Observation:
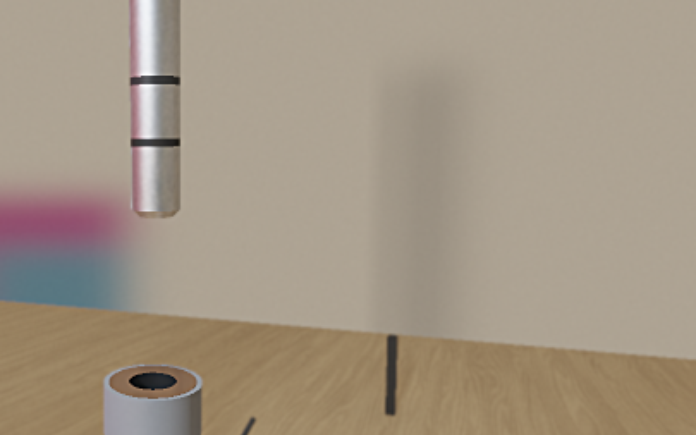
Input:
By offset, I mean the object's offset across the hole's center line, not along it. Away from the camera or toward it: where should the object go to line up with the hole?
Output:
Away from it
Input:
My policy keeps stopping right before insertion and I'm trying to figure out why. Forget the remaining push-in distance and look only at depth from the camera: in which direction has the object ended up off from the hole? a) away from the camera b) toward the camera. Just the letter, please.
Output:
b
